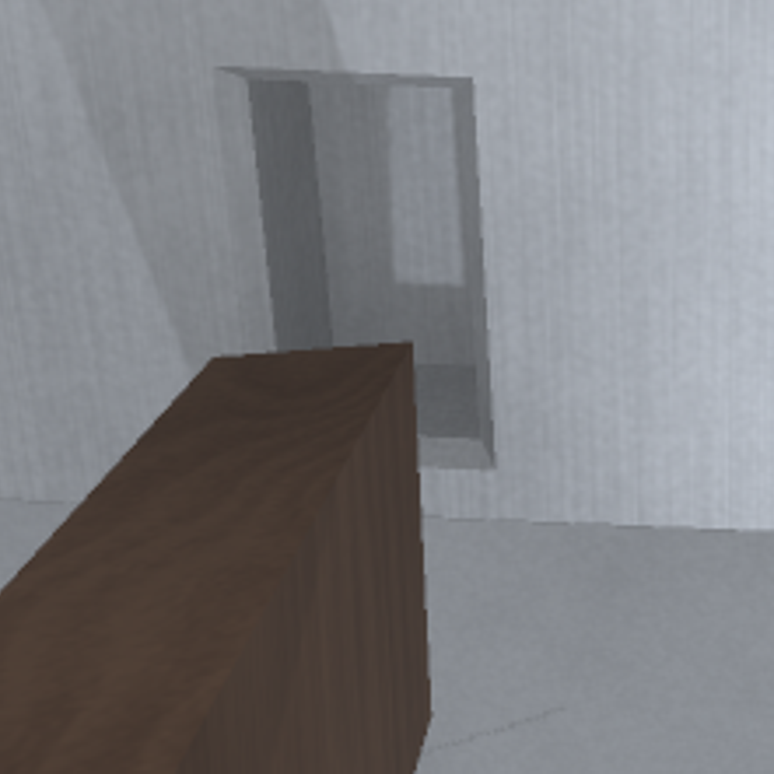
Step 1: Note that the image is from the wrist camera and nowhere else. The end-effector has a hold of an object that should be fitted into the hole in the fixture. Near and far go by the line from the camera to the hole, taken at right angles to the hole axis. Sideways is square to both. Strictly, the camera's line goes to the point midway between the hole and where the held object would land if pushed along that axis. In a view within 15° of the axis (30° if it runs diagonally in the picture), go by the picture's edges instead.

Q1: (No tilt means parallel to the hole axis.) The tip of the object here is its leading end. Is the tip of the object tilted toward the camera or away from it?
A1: away
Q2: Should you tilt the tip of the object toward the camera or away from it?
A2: toward
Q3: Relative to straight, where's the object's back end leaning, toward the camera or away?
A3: It's leaning toward the camera.
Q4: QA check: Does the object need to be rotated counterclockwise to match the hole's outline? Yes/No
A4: No
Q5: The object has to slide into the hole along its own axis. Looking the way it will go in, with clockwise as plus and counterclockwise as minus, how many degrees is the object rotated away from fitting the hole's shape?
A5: -3°
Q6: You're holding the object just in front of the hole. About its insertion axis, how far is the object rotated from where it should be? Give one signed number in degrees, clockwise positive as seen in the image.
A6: -3°
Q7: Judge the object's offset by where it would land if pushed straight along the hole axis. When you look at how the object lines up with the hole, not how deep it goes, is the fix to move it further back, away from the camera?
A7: No
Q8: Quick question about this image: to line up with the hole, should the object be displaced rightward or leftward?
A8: It should be displaced leftward.
